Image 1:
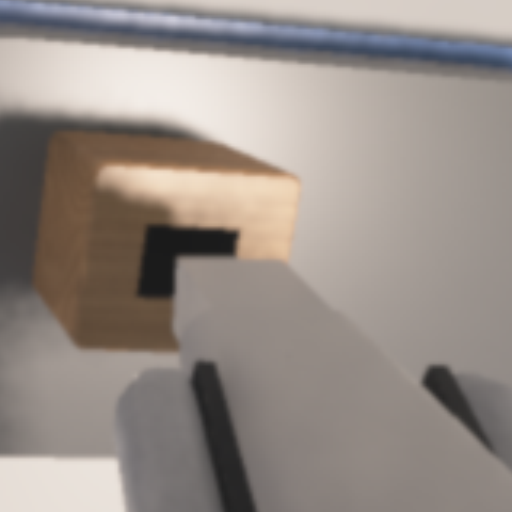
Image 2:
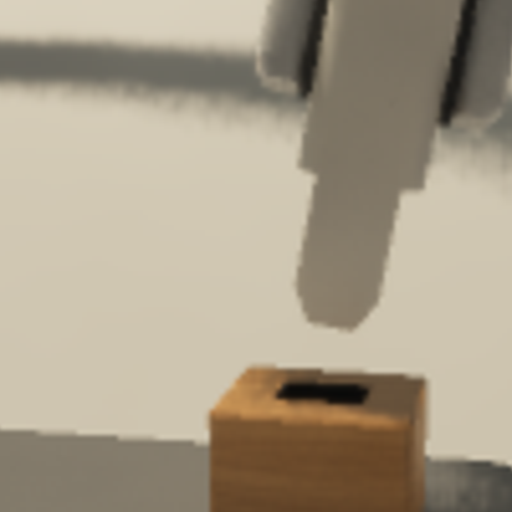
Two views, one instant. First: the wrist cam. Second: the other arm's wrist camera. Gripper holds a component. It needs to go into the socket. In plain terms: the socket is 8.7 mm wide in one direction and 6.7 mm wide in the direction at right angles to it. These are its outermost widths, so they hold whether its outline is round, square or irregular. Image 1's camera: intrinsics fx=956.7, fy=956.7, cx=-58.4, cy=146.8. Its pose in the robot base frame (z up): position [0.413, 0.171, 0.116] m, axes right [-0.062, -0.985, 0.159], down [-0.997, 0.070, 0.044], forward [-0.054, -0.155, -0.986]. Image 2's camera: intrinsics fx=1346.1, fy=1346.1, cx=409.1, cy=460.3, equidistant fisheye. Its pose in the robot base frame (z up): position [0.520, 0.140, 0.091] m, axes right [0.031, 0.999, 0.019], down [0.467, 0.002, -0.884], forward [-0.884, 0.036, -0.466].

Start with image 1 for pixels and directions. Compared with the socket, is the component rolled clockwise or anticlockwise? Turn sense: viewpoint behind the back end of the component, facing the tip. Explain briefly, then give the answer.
Across its tip, its midline runs from [187, 279] to [243, 280]
Matched to the socket, that would run from [187, 276] to [242, 282]
So it's rolled about 5° anticlockwise
So: Anticlockwise
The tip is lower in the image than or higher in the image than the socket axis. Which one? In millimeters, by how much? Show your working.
Tip at [215, 279], socket at [188, 263]
Gap along the axis ≈ 7.5 mm
Pushed straight in, it lands at [180, 252]
Its miss has a component of 11.1 px toward the top of the picture
Scale that way ≈ 10.43 px/mm
Offset = 11.1 / 10.43 = 1.1 mm
So: Higher, 1.1 mm
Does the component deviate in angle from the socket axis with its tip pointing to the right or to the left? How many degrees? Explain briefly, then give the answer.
Tip at [215, 279]
30 mm back along its center line: [359, 471]
If it were straight, that would be at [450, 462]
The difference has a component of 85.9 px to the left
At about 17.21 px/mm, that's 85.9 / 17.21 = 5.0 mm
Its back end leans asin(5.0 / 30) = 10° that way, so its tip points to the right
So: Right, 10°
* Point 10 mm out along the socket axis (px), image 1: [236, 301]
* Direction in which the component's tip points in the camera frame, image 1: [0.02, -0.21, 0.98]
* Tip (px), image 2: [331, 323]
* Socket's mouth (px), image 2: [323, 392]
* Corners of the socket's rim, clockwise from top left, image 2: [287, 381], [370, 386], [361, 404], [274, 399]
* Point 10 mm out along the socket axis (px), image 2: [325, 296]
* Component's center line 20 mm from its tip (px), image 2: [370, 125]
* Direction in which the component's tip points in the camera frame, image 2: [-0.20, 0.93, 0.31]
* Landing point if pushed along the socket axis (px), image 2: [330, 395]
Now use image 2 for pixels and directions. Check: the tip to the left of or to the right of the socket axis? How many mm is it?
Right, 0.7 mm
